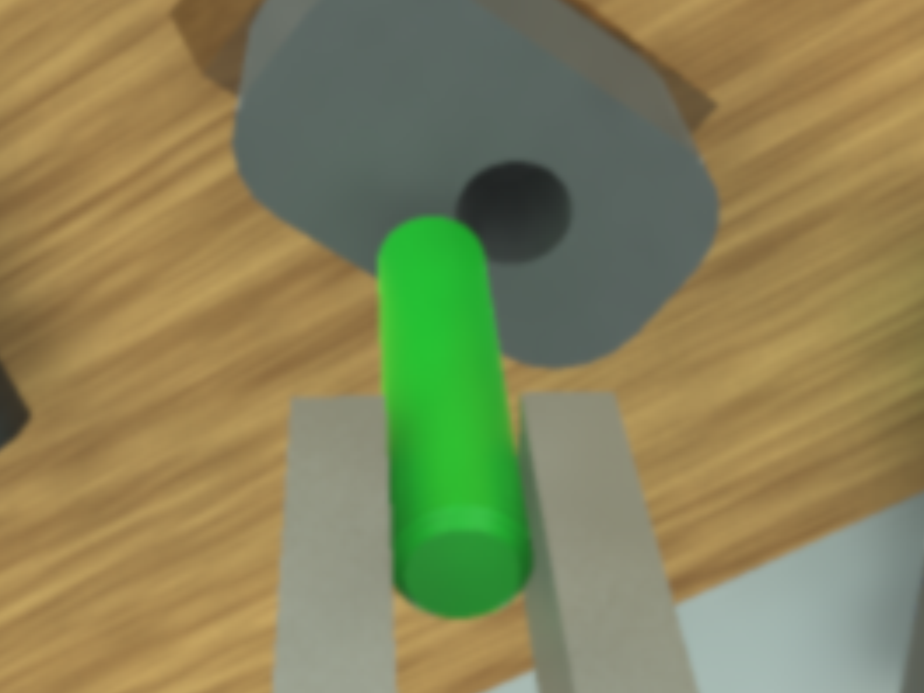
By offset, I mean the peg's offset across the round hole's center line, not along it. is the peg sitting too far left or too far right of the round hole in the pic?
too far left
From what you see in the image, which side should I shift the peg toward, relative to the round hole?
The right
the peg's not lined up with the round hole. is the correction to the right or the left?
to the right
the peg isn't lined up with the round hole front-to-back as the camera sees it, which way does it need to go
forward, toward the camera
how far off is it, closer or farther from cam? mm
farther, 2 mm
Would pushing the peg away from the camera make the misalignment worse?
Yes
